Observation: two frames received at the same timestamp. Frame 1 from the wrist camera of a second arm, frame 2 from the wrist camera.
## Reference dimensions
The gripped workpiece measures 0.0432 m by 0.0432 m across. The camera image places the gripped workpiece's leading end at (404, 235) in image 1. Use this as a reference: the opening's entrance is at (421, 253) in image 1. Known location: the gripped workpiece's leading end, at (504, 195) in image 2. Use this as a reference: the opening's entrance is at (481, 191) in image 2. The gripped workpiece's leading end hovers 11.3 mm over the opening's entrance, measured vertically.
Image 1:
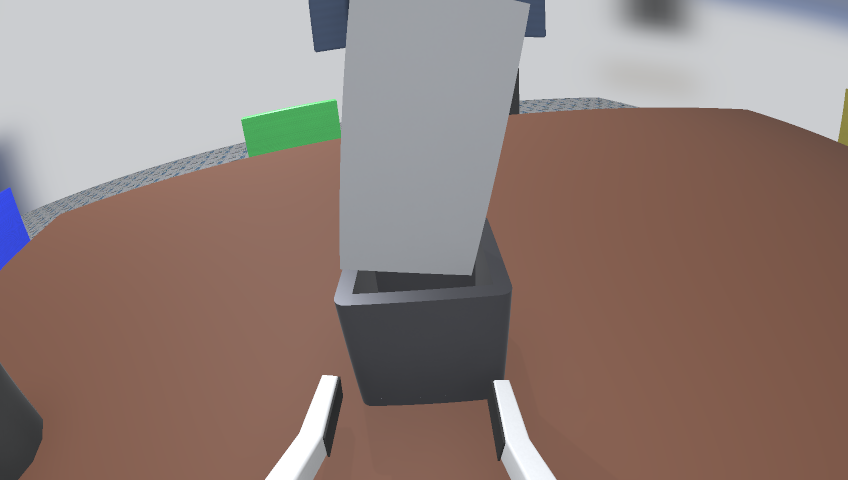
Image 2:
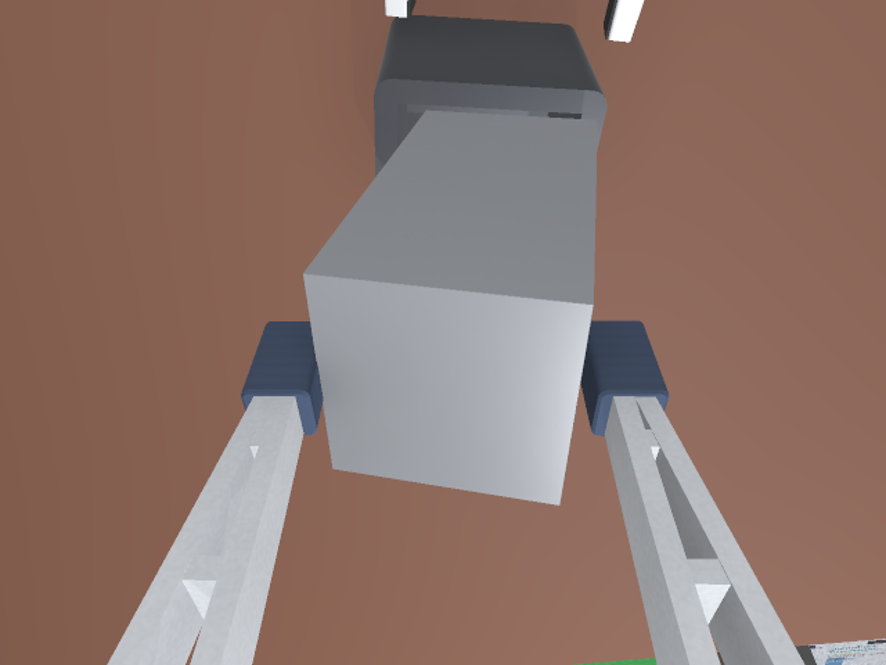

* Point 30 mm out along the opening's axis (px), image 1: (415, 181)
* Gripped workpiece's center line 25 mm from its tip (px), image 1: (411, 174)
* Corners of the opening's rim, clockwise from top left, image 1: (367, 229), (474, 221), (493, 284), (352, 294)
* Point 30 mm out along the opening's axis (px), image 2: (484, 250)
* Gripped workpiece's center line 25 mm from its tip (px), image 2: (492, 237)
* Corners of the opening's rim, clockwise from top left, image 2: (397, 103), (582, 113), (550, 264), (396, 256)
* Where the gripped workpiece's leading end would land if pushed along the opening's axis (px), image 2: (502, 175)
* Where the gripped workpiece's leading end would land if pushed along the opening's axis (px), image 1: (407, 261)

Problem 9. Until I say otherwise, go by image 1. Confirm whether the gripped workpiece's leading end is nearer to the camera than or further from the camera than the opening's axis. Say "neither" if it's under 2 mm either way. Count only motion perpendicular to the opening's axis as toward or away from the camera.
Nearer

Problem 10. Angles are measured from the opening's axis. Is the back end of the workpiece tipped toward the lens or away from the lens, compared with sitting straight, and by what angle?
Toward the lens, 6°

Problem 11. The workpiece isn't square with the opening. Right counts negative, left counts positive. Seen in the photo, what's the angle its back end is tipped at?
-11°

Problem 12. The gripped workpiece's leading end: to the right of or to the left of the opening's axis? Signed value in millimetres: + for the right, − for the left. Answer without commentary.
-5.9

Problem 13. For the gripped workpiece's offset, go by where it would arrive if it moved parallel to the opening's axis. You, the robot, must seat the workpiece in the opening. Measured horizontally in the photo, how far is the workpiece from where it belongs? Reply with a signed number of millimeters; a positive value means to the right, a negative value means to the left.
-5.9 mm

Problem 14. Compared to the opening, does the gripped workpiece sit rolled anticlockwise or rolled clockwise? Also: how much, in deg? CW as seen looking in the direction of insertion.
4° anticlockwise

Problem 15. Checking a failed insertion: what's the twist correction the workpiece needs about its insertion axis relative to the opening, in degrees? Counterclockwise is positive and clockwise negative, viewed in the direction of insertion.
-4°

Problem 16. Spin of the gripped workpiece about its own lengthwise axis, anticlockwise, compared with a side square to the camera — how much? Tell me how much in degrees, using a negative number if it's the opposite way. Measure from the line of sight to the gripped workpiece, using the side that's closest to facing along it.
6

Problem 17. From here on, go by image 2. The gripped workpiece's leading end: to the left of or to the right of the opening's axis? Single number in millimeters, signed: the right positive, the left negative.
6.5

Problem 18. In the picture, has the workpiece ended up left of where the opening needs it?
No
